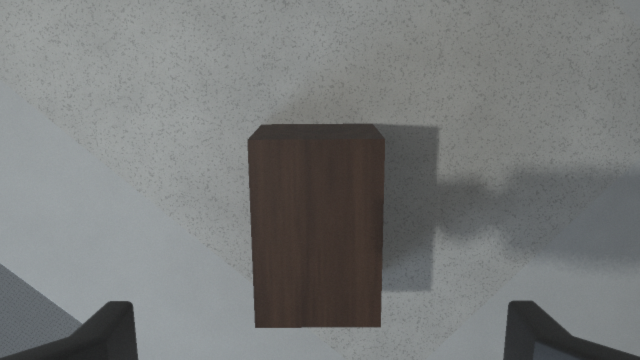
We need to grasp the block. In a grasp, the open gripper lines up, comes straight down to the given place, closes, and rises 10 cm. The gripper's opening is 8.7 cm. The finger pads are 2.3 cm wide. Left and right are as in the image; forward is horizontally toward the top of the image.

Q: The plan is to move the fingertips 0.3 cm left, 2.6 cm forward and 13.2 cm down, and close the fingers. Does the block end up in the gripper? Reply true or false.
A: true
